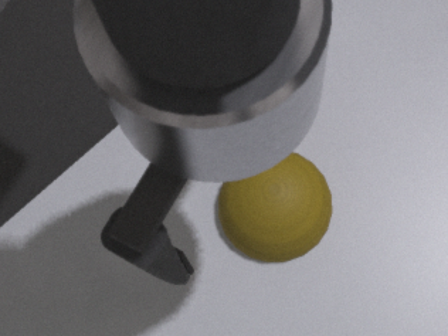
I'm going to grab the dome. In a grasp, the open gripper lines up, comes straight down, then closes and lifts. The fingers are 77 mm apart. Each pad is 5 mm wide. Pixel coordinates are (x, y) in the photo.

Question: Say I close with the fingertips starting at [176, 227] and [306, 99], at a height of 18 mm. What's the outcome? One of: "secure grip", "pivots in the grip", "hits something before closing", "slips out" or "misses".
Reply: misses
